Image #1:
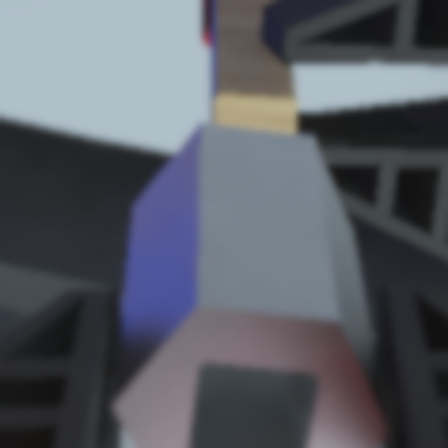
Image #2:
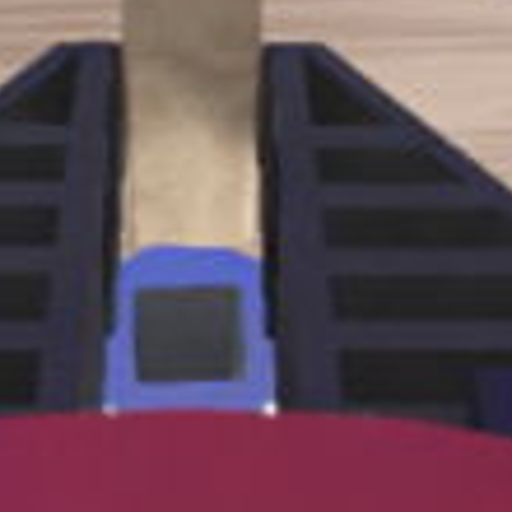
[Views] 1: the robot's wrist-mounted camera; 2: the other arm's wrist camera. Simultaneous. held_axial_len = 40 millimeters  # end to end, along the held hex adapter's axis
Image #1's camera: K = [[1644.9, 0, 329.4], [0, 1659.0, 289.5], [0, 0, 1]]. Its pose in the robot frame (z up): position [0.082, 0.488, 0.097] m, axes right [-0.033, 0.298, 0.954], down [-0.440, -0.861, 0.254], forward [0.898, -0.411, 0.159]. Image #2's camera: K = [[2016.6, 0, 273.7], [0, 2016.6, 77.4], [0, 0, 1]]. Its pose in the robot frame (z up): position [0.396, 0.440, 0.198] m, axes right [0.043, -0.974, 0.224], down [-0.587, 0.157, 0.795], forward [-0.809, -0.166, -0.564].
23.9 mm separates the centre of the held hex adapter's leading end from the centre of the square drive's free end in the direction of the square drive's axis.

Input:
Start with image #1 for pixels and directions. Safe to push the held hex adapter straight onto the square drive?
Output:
No. Turn the held hex adapter 3° counterclockwise, as seen from its back end. Move the held hex adapter 1.6 mm right. Then push it straight on.
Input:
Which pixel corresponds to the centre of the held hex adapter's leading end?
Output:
(244,217)
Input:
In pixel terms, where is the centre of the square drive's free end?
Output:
(254,134)
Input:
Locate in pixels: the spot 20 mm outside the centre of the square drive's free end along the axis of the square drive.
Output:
(258,204)
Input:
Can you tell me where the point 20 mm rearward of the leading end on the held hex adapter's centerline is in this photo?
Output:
(247,306)
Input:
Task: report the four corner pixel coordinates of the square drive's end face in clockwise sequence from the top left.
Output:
(215,93), (298,98), (291,175), (210,170)
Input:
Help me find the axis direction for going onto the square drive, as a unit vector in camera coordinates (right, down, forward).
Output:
[-0.06, -0.45, 0.89]
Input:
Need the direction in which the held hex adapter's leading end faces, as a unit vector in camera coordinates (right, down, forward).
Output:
[-0.06, -0.45, 0.89]
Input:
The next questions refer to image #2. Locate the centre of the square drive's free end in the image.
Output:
(191,194)
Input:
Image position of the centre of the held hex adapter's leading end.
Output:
(189,333)
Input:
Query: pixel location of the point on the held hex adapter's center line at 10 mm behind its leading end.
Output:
(188,388)
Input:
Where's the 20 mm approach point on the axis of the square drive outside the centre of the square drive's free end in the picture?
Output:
(190,325)
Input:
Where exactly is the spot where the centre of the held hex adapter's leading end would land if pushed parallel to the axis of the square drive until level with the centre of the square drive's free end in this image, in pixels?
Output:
(189,177)
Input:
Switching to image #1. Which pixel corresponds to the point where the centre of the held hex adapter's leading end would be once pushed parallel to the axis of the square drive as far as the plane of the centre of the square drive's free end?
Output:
(240,132)
